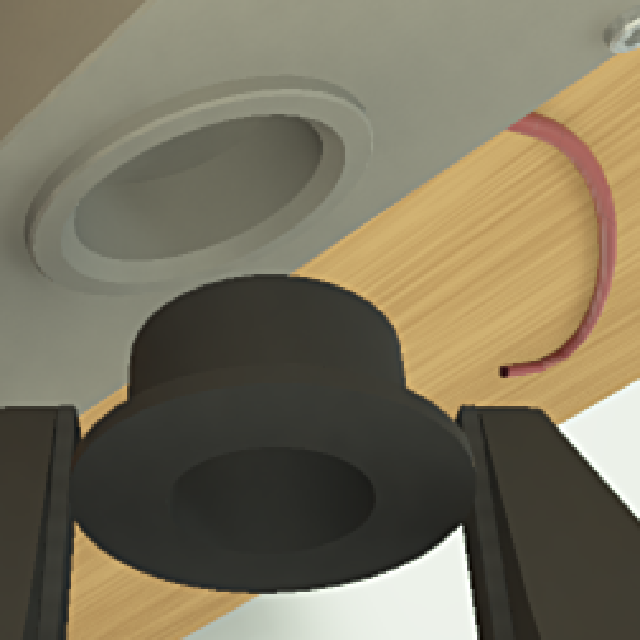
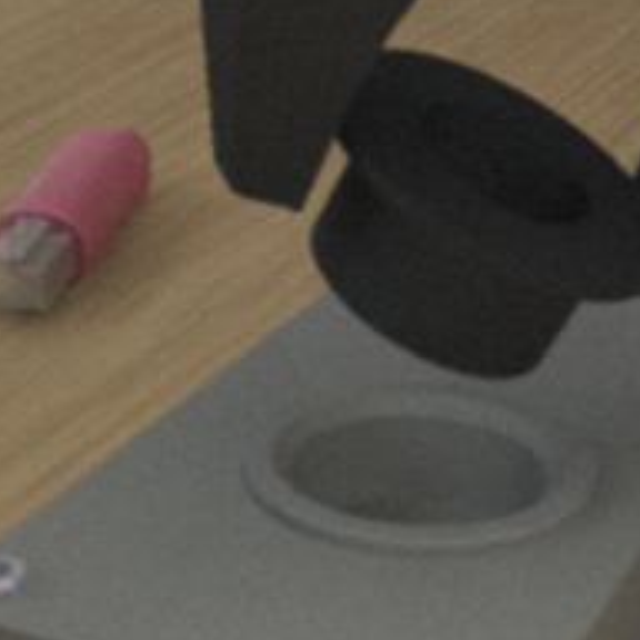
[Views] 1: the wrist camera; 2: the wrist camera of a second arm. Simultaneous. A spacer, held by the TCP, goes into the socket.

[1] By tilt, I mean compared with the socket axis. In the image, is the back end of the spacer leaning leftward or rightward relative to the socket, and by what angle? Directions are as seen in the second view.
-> Rightward, 24.7°
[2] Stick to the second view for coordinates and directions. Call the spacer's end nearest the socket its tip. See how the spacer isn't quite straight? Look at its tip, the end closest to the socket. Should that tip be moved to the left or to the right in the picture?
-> Right
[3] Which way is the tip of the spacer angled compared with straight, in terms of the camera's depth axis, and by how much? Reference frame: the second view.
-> Away from the camera, 9.1°
